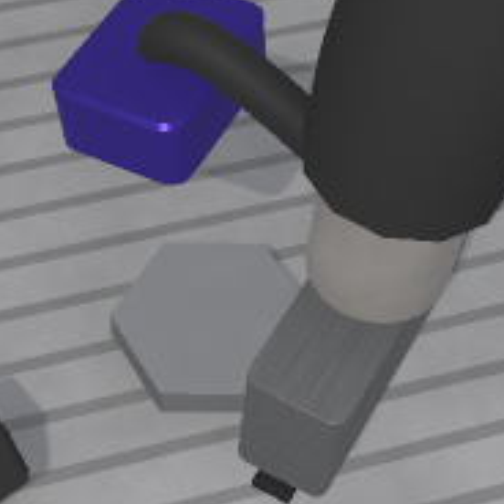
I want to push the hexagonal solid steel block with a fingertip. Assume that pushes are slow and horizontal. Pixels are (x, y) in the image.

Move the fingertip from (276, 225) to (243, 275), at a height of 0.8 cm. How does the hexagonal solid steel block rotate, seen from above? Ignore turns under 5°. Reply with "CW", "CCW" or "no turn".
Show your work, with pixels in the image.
In the image, it goes mostly down.
The center of mass is at (213, 325).
The push's line passes through the center of mass.
Pushing down, through the center of mass, slides it with almost no turn.
Answer: no turn
